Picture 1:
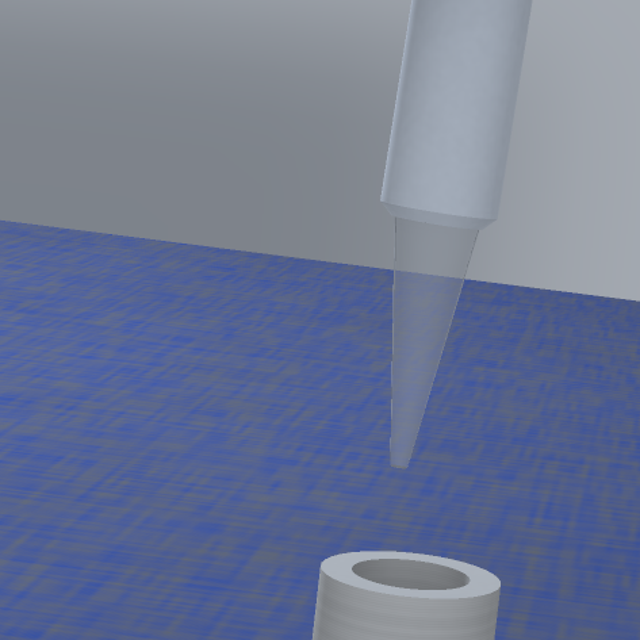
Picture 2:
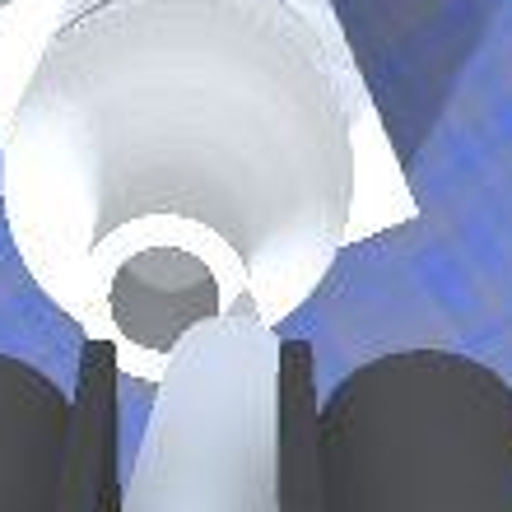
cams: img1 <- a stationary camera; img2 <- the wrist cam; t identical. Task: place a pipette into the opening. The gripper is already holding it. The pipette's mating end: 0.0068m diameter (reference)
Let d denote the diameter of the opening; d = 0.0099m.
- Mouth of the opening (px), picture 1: (411, 574)
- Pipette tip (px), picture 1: (398, 466)
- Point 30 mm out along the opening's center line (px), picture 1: (452, 218)
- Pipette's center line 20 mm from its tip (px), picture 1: (437, 220)
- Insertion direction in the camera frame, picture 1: [-0.12, 0.99, 0.10]
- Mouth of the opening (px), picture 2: (164, 299)
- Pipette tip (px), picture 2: (245, 297)
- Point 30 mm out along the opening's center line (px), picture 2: (150, 413)
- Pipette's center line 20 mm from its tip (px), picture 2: (230, 373)
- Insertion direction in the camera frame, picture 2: [0.00, -0.32, 0.95]
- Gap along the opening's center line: 10.5 mm
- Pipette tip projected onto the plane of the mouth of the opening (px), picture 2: (245, 263)
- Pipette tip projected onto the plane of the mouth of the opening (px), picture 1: (383, 594)
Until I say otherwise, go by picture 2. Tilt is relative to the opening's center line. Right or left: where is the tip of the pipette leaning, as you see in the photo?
right
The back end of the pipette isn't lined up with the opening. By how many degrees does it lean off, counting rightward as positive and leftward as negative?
-3.5°
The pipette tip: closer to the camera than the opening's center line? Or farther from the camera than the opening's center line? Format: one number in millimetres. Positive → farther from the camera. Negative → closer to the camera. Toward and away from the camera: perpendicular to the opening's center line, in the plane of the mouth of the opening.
-3.7
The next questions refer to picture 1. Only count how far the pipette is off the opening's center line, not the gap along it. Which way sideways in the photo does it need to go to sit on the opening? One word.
right
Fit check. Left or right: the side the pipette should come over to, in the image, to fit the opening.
Right
